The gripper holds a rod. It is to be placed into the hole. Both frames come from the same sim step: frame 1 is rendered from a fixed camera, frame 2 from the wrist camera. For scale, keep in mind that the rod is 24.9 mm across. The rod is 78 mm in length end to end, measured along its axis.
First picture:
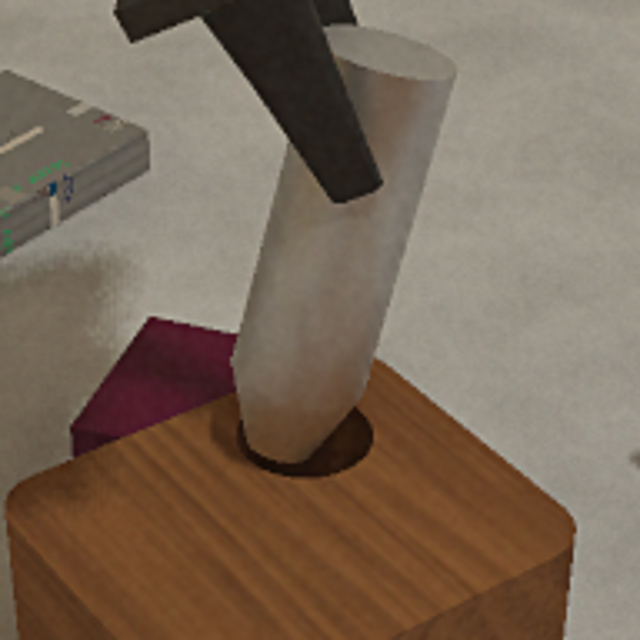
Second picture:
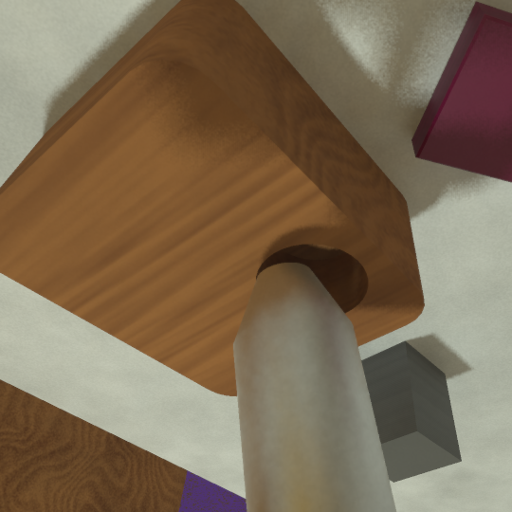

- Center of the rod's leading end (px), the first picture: (278, 445)
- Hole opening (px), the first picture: (304, 434)
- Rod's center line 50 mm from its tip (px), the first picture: (346, 200)
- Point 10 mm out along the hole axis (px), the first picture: (305, 392)
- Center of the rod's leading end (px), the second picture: (284, 277)
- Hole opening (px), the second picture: (312, 284)
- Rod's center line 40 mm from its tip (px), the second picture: (315, 469)
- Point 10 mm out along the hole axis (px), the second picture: (310, 319)
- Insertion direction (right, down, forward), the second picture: [0.00, -0.68, 0.74]
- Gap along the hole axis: 2.0 mm
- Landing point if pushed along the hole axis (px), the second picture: (285, 271)
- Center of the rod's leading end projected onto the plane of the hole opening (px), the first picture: (278, 453)
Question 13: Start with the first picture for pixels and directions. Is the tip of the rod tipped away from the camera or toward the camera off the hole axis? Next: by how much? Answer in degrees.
Toward, 11°
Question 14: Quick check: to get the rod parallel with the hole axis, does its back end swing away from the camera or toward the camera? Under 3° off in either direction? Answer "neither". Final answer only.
Toward
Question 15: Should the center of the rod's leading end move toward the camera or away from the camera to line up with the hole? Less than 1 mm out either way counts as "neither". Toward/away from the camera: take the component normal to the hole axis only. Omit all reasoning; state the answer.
Away
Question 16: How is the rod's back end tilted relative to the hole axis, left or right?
Right
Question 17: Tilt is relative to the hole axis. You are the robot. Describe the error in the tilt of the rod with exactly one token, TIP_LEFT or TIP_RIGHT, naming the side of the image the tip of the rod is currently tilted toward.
TIP_LEFT
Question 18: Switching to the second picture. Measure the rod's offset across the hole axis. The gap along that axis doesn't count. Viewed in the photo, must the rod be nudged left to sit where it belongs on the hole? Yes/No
No
